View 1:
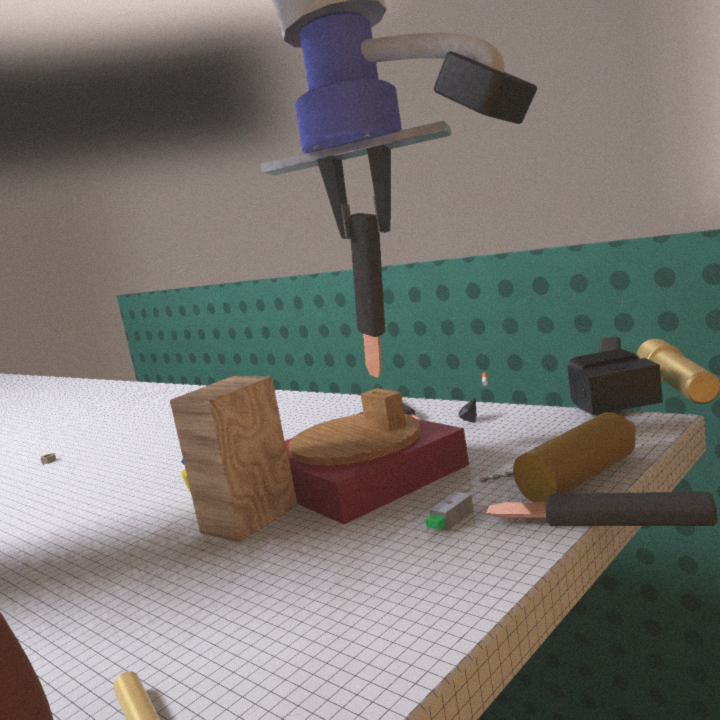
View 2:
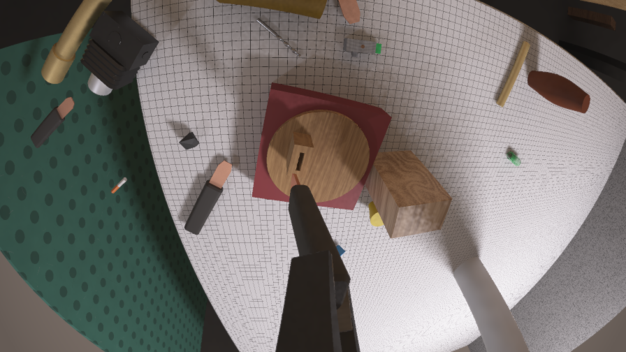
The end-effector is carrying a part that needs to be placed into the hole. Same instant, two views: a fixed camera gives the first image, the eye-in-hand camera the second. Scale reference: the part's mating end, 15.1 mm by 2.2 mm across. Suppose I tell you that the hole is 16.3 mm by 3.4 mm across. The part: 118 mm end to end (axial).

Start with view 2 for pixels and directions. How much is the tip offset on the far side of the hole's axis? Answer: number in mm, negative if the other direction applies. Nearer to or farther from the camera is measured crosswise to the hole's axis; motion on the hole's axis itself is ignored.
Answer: 8
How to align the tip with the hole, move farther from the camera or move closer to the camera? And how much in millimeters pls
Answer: Closer, 8 mm
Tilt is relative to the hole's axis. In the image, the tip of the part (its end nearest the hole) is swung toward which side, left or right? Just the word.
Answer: left
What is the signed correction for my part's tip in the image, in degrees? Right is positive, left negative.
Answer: 6°
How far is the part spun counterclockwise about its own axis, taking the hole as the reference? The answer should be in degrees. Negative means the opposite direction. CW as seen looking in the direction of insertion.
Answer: 4
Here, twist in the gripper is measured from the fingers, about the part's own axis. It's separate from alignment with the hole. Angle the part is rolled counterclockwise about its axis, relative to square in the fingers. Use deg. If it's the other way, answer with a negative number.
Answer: -32
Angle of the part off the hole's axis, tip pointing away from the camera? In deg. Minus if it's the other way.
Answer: 11
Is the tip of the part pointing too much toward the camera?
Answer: No
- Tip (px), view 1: x=374, y=376
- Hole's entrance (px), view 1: x=380, y=393
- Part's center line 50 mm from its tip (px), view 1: x=370, y=311
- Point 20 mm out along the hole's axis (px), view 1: x=375, y=366
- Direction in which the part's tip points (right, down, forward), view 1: [0.07, 0.92, 0.38]
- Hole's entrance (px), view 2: x=300, y=161
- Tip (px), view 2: x=292, y=179
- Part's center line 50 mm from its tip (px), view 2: x=302, y=210
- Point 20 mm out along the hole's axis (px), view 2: x=302, y=175
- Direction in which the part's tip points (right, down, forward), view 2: [-0.20, -0.37, 0.91]
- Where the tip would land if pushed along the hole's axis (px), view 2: x=291, y=171
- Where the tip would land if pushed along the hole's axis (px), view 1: x=376, y=389
